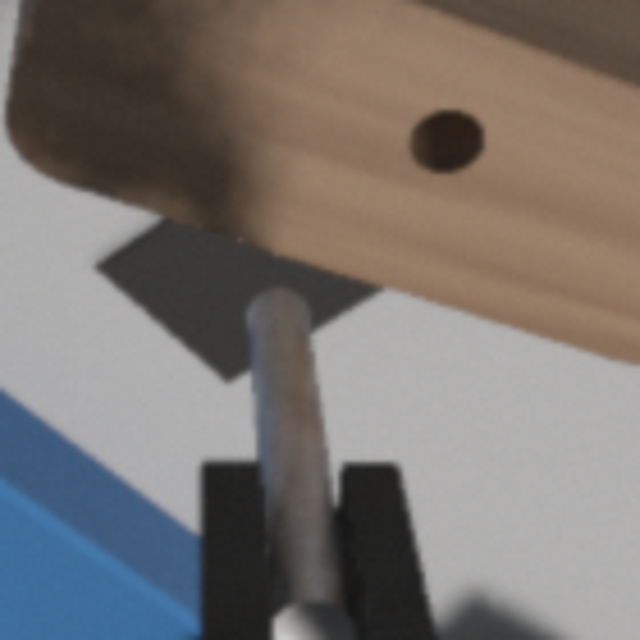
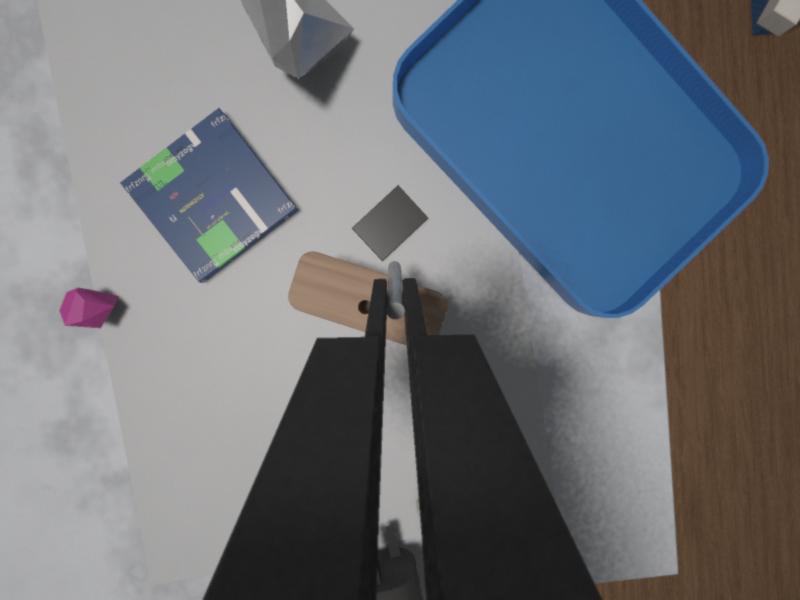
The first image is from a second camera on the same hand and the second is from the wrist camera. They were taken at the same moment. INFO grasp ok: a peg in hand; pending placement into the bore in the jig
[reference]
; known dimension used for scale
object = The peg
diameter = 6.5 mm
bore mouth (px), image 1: [446, 142]
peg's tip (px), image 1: [278, 317]
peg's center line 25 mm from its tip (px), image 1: [289, 424]
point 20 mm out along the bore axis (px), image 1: [463, 276]
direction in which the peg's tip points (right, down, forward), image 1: [-0.07, -0.55, 0.84]
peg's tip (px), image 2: [394, 267]
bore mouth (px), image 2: [365, 307]
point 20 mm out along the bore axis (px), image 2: [362, 309]
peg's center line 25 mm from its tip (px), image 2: [394, 281]
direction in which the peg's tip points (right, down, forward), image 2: [-0.03, -0.35, 0.94]
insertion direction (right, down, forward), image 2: [-0.03, -0.03, 1.00]
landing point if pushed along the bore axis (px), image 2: [394, 267]
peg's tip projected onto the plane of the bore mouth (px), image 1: [277, 293]

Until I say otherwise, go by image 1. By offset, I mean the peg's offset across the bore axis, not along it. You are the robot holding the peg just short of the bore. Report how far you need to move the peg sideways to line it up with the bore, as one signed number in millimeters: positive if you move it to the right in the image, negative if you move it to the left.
+18.4 mm

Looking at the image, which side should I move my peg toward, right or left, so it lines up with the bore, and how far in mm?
Right, 18.4 mm

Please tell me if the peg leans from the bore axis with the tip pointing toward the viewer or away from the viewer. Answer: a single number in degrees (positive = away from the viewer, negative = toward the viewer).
18

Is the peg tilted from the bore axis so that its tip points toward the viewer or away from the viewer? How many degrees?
18° away

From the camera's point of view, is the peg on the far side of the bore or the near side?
The far side

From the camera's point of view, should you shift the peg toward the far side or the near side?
The near side

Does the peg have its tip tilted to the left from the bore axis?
yes

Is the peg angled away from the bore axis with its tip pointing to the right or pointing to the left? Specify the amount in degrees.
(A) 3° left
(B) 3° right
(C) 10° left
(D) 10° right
A

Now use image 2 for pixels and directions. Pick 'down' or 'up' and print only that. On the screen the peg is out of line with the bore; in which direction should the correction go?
down
